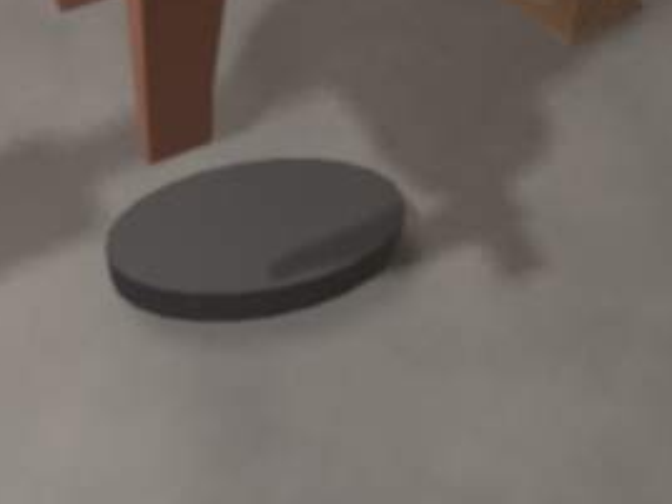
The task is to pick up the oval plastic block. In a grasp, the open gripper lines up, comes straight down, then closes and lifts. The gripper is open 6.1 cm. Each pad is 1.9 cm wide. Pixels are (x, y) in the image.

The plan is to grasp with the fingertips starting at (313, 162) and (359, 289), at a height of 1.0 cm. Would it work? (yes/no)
yes
